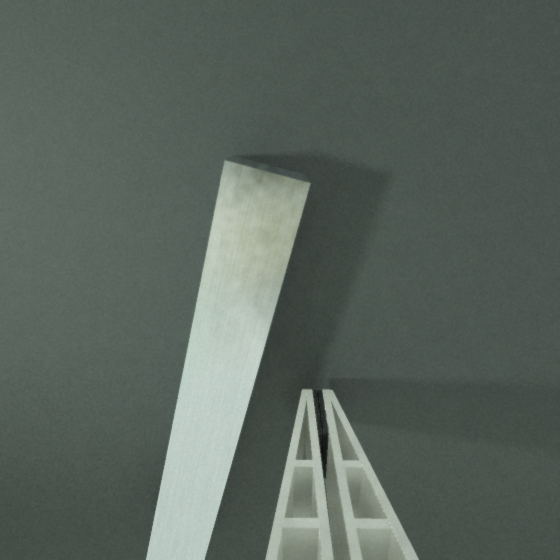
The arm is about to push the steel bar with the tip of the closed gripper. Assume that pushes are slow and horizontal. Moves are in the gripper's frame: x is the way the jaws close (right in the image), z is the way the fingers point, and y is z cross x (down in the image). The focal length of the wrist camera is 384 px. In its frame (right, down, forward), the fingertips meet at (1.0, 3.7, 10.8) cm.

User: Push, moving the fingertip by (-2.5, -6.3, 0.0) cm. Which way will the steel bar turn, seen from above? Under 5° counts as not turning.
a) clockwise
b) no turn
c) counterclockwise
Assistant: c

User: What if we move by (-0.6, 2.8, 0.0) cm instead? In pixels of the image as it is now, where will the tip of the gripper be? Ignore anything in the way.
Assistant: (294, 483)
